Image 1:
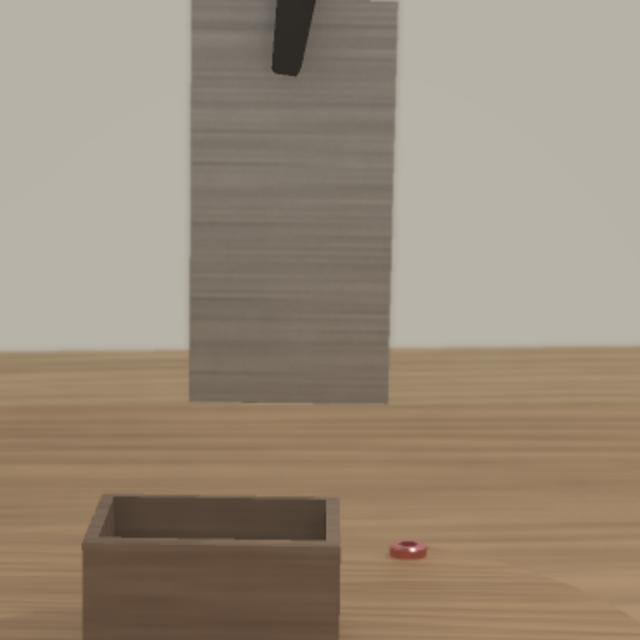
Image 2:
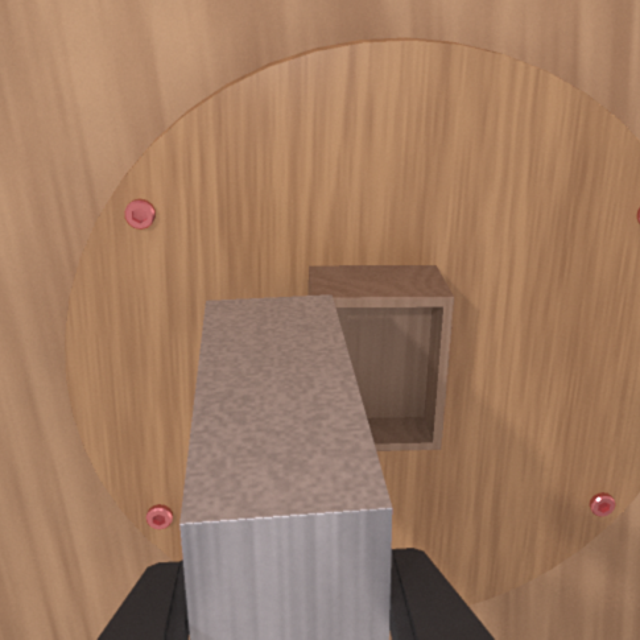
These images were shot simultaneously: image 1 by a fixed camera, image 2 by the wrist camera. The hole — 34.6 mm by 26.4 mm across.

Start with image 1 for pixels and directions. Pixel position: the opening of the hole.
(216, 517)
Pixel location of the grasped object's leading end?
(287, 386)
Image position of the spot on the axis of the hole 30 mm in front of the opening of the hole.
(217, 330)
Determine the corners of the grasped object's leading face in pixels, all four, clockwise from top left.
(192, 369), (380, 372), (388, 404), (188, 402)
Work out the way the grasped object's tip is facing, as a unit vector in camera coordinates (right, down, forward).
[-0.02, 0.97, 0.24]
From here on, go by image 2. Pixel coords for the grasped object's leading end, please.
(272, 372)
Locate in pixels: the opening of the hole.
(380, 377)
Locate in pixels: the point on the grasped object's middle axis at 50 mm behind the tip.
(284, 545)
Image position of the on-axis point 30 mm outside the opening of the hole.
(400, 455)
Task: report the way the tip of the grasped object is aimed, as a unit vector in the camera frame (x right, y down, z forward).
[-0.11, -0.34, 0.93]
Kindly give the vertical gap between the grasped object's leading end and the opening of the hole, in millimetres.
17 mm
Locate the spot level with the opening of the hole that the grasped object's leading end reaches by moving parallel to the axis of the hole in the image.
(272, 336)
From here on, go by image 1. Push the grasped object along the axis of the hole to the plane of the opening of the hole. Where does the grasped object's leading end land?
(286, 483)
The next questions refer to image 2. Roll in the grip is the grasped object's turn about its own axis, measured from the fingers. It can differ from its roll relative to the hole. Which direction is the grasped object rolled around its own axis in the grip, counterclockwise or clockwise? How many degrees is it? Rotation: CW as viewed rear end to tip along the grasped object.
0°
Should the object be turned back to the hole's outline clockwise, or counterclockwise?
clockwise
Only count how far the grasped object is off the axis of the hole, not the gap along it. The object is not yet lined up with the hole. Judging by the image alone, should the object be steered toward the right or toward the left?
Toward the right
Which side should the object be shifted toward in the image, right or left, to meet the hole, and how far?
Right, 22 mm
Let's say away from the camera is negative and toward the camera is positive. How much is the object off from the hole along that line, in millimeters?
+14 mm
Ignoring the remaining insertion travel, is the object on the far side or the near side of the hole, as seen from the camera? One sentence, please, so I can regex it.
It is on the near side.
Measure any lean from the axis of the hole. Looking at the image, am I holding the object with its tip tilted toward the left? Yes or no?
Yes
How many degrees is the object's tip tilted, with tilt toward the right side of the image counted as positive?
-2°
